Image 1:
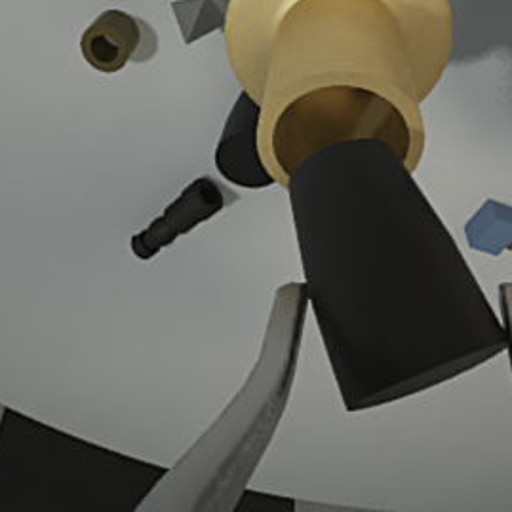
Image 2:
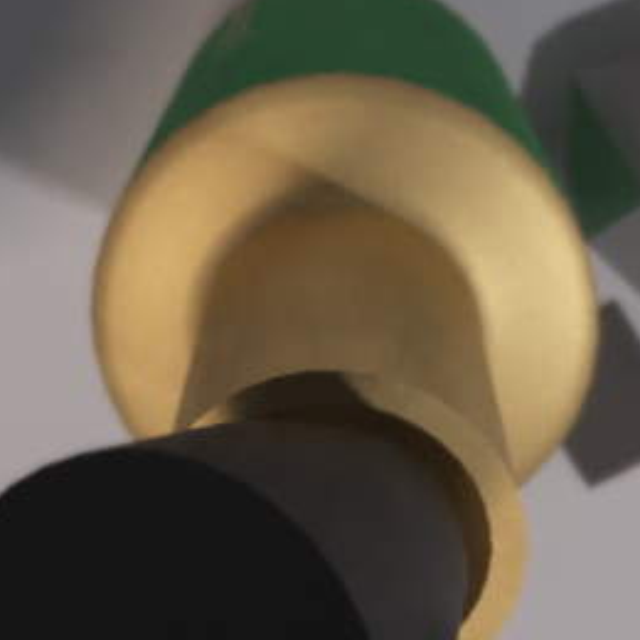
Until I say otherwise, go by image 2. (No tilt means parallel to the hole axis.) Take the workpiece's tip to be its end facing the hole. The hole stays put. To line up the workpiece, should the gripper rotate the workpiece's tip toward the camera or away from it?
Rotate the tip 21° toward the camera.

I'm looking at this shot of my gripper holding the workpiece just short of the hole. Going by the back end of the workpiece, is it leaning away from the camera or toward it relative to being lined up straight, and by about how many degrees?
Toward the camera, 21°

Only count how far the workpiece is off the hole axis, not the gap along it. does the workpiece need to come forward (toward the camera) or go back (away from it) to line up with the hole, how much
back, 2.6 mm

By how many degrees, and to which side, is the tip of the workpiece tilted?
15° to the right

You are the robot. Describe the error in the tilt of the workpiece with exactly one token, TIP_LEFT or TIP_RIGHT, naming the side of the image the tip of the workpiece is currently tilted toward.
TIP_RIGHT
